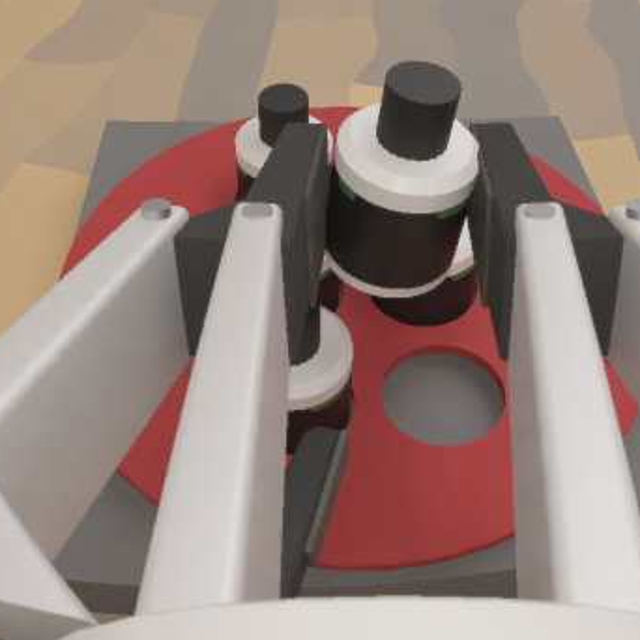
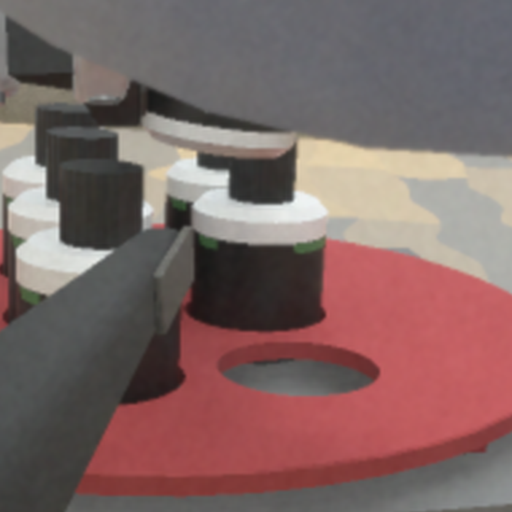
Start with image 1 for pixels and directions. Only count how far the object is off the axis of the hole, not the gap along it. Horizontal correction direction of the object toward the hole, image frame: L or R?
R

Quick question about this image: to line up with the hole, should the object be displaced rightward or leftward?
It should be displaced rightward.

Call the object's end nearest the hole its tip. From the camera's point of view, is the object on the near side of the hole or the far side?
The far side.

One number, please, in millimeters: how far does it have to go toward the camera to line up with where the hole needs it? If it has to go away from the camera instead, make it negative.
+6.5 mm

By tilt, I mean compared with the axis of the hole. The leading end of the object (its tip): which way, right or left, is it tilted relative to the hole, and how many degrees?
Left, 5°
